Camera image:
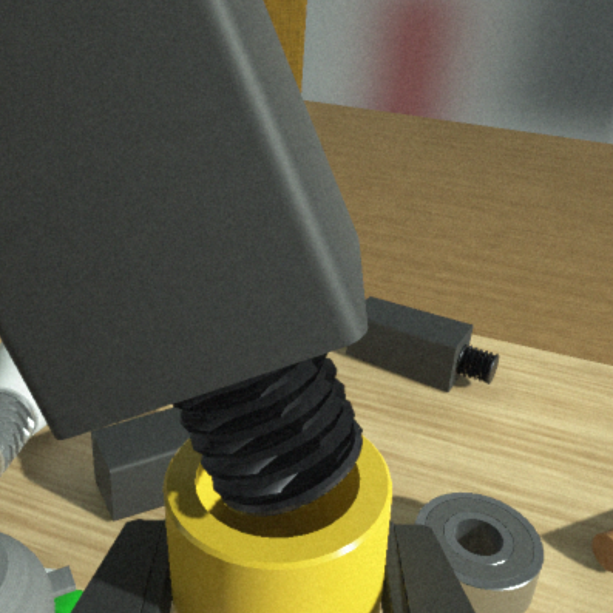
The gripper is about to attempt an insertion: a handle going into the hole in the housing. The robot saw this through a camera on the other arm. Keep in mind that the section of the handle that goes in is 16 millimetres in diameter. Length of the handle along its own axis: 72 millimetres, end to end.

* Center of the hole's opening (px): (278, 475)
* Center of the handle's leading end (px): (292, 465)
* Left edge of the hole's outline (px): (196, 474)
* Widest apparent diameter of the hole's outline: 164 px
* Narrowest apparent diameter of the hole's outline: 114 px
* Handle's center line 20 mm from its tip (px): (211, 291)
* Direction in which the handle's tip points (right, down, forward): [0.37, 0.88, 0.31]
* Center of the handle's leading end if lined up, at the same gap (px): (278, 449)
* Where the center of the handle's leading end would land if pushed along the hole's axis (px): (291, 491)

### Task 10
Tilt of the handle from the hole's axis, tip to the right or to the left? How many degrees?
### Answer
22° right

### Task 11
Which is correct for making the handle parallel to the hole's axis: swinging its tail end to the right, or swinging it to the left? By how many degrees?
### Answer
22° right

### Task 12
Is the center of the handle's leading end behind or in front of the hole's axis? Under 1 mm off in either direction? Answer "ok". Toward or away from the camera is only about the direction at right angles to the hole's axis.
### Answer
In front

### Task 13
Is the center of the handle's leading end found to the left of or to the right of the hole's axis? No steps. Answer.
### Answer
Right

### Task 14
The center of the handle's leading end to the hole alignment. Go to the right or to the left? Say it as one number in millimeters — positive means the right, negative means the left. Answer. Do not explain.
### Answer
-1

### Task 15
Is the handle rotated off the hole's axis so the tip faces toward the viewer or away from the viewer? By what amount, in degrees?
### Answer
8° toward

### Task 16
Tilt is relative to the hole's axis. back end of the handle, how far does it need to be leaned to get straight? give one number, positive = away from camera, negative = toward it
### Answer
-8°
